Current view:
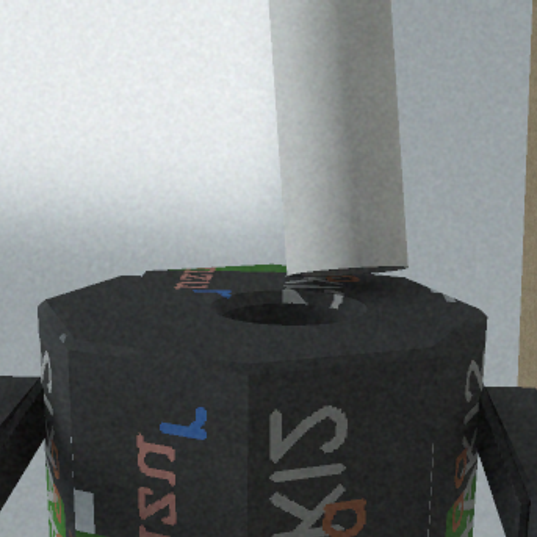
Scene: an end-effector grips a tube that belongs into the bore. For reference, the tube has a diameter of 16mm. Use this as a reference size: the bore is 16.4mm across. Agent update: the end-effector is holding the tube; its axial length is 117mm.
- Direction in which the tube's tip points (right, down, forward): [0.07, 1.00, 0.03]
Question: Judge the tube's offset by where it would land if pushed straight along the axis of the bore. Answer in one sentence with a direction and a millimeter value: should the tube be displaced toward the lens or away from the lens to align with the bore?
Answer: It should be displaced 11.3 mm toward the lens.
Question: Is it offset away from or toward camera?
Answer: Away
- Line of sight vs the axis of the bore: 77 degrees
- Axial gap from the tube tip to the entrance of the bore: 2.3 mm
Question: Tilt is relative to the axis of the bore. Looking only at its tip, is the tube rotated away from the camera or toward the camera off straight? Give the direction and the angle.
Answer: Toward the camera, 15°
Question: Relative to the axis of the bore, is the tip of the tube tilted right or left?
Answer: Right
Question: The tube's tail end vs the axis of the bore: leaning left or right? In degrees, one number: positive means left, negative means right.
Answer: 5
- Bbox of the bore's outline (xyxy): [222, 292, 355, 322]
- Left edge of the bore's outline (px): (222, 305)
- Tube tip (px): (347, 272)
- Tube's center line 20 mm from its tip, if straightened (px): (352, 116)
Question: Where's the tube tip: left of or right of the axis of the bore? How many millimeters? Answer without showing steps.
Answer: 7.4 mm right
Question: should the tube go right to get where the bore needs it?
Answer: no
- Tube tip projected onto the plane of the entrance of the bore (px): (347, 289)
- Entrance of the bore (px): (288, 306)
